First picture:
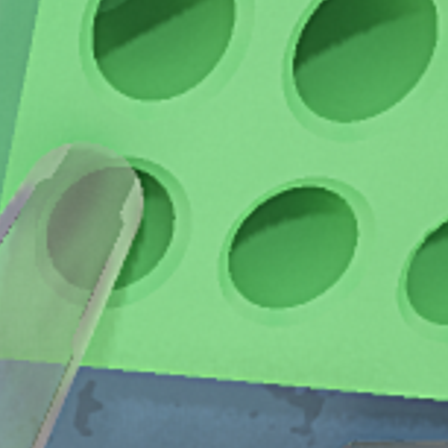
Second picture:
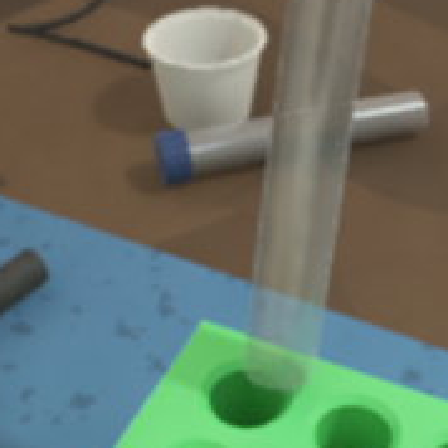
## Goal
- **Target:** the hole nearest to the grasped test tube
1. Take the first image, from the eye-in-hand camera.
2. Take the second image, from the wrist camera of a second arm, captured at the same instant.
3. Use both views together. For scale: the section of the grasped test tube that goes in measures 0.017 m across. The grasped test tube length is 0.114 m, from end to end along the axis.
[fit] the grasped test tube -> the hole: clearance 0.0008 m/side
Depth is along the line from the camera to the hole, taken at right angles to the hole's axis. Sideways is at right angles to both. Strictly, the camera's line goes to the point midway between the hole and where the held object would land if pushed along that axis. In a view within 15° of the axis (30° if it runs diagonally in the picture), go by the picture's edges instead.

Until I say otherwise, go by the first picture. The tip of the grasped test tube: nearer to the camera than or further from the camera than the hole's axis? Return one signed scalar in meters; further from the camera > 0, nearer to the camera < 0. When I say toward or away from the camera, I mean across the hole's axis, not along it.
-0.0079
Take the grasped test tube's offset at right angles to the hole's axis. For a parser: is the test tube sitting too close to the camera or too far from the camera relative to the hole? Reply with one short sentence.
It is too close to the camera.
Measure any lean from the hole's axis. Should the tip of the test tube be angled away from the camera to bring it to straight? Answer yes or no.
no
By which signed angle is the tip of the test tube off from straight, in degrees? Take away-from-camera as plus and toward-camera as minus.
+11°
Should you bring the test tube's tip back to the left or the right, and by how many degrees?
The left, 17°
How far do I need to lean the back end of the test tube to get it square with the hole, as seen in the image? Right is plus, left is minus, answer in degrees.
17°
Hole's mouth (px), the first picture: (112, 236)
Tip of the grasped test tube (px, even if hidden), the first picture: (81, 202)
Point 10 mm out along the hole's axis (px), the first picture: (126, 264)
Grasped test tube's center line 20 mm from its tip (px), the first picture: (52, 256)
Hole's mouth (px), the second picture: (246, 393)
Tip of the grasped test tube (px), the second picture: (277, 374)
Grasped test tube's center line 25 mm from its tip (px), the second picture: (290, 279)
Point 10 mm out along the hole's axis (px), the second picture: (246, 365)
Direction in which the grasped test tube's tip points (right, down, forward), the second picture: [-0.13, 0.89, 0.44]
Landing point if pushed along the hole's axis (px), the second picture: (277, 381)
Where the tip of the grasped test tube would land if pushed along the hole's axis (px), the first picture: (78, 195)
